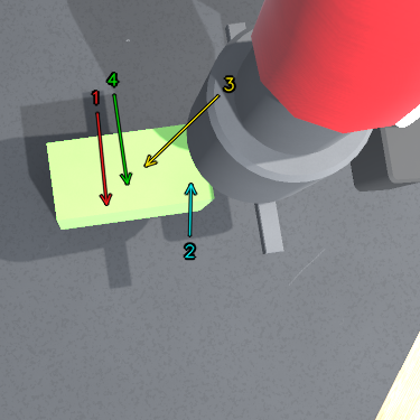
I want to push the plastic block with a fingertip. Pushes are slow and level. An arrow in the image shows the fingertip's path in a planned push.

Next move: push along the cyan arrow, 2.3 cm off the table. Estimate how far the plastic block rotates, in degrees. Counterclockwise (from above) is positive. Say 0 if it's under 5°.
25
